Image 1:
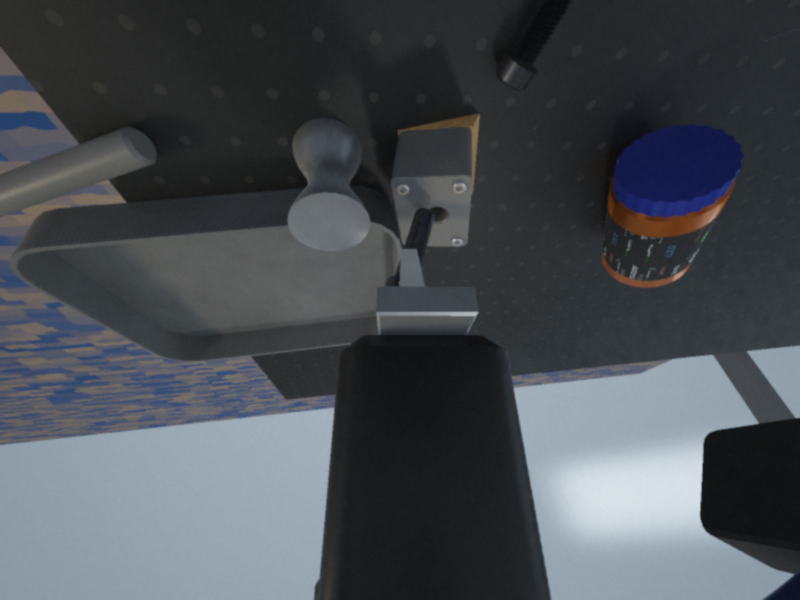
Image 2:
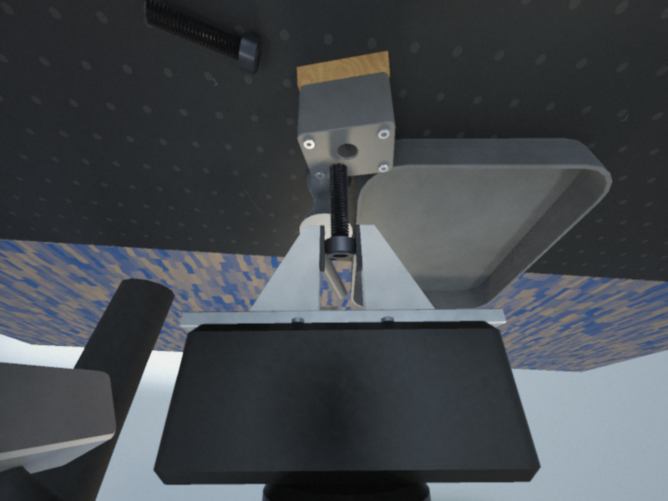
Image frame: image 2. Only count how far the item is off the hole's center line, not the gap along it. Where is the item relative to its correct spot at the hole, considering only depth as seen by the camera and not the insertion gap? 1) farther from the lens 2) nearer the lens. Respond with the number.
1
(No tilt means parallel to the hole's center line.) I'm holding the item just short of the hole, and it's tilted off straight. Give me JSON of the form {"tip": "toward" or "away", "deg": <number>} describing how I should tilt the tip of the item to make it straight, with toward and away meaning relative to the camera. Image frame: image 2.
{"tip": "away", "deg": 8}
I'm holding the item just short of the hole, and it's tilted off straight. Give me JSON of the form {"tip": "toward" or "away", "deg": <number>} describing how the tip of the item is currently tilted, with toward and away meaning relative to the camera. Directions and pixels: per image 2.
{"tip": "toward", "deg": 8}
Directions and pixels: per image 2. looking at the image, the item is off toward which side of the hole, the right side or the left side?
the left side
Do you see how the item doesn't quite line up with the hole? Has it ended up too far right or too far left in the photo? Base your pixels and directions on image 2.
It's ended up too far left.
